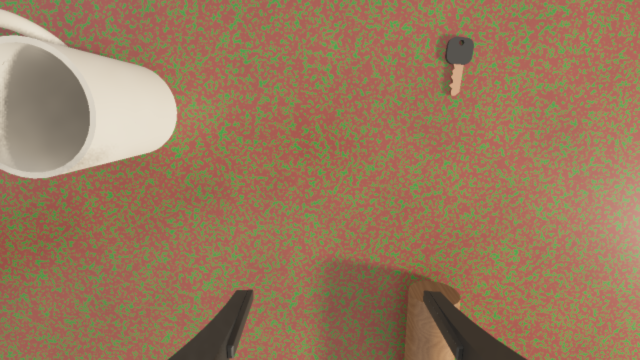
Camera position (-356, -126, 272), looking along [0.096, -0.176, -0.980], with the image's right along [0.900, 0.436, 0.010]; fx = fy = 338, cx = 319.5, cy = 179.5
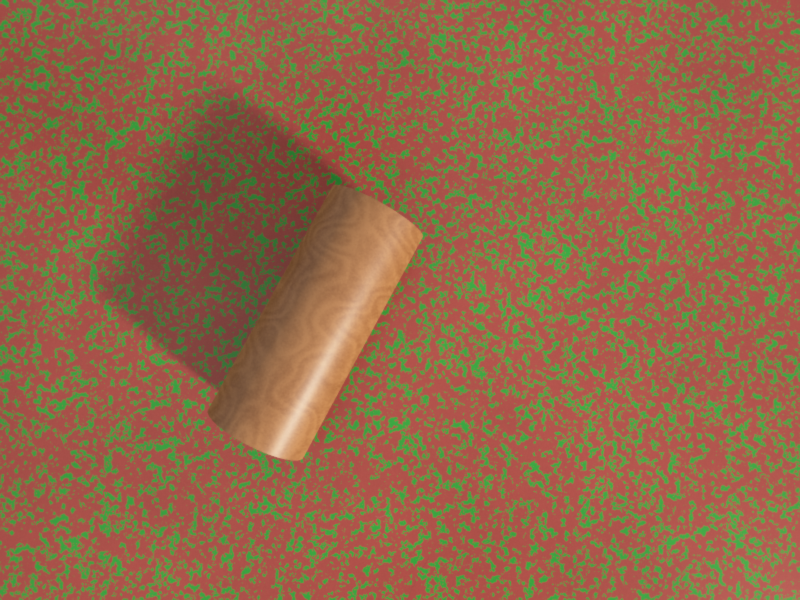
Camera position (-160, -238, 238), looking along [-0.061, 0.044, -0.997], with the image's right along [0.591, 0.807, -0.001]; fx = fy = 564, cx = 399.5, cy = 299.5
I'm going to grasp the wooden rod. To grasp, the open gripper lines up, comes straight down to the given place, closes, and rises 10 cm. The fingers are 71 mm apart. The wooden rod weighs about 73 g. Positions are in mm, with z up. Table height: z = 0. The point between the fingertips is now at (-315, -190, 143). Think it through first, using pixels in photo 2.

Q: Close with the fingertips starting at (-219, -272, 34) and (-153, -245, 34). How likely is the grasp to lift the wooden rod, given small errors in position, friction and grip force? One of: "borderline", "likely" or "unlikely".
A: Open fingertips: (229, 265) and (394, 369)
Their height above the table: 34 mm
Way in: clear.
The fingers overlap it by 6 mm from their tips.
They meet a corner or a slope.
That's too steep for friction to hold.
Answer: unlikely
